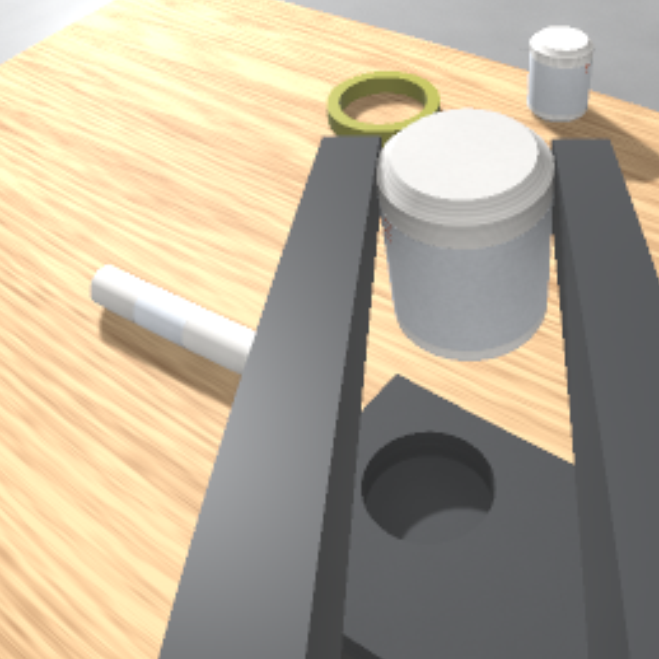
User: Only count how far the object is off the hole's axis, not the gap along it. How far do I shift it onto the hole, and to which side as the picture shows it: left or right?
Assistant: 7 mm to the left
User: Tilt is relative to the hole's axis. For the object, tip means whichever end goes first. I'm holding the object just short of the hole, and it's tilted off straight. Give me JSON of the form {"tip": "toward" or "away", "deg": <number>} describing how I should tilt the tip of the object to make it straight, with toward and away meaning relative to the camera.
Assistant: {"tip": "toward", "deg": 3}
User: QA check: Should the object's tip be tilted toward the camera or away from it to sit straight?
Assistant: The tip should be tilted 3° toward the camera.
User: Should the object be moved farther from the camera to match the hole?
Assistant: Yes
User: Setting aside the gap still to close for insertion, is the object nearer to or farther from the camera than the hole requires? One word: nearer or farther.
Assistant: nearer
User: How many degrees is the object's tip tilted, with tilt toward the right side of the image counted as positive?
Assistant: 3°
